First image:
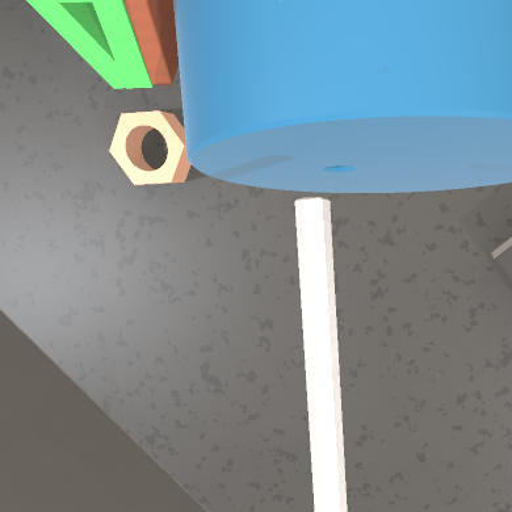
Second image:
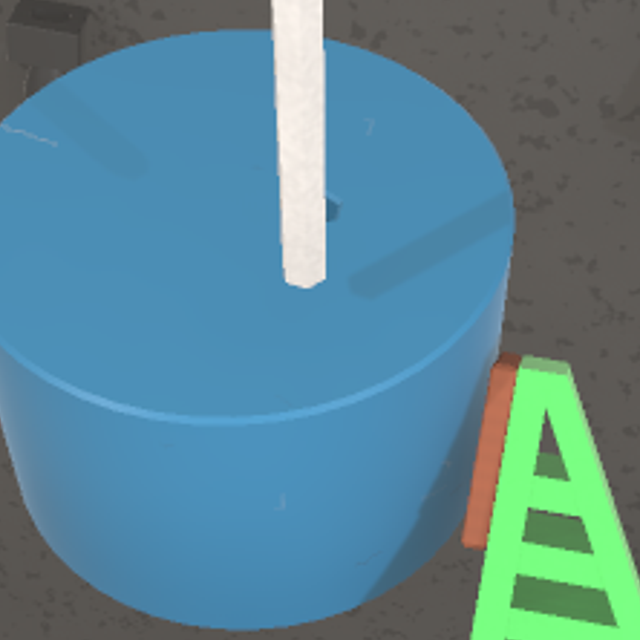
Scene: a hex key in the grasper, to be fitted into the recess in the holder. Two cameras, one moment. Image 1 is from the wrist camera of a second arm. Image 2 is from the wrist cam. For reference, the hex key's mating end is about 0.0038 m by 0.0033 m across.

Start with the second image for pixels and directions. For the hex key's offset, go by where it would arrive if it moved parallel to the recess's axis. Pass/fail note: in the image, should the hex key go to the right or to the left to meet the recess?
To the right

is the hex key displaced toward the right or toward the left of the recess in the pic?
toward the left

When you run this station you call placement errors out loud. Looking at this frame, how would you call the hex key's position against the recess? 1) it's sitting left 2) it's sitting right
1

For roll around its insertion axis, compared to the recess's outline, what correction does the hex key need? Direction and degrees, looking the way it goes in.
Clockwise 20°

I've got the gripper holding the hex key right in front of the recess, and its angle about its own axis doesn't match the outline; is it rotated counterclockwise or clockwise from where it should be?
It's rotated 20° counterclockwise from where it should be.

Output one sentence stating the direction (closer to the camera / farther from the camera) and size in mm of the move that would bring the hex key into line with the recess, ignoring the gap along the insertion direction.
Move it 14 mm farther from the camera.

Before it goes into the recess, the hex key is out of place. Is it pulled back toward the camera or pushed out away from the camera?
Pulled back

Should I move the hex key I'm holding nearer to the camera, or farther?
I should move it farther.
